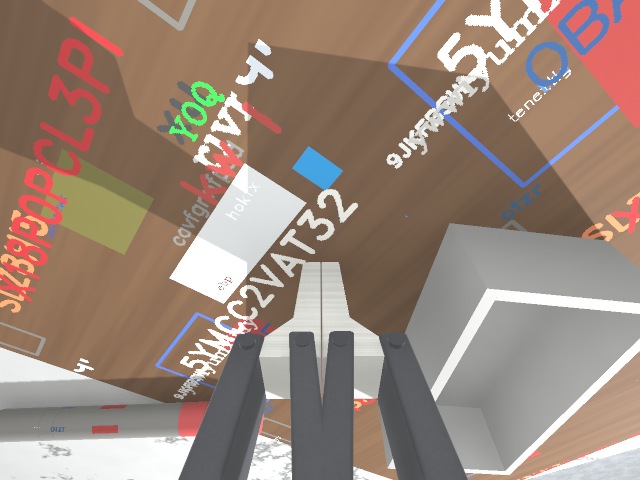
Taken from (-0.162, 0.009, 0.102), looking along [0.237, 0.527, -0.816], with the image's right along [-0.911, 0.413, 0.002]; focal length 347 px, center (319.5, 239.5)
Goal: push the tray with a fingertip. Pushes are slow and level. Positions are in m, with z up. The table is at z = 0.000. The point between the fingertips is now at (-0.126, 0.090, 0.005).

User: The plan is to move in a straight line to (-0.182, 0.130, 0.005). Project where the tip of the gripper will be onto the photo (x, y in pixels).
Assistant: (490, 305)

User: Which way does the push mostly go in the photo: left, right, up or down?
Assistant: right

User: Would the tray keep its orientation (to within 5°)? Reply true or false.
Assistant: false

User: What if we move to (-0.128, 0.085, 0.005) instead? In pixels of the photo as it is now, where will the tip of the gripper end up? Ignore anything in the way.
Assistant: (320, 270)

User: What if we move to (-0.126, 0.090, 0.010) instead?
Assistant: (320, 293)

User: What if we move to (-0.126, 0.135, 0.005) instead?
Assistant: (362, 351)

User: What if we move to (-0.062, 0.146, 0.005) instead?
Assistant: (251, 396)
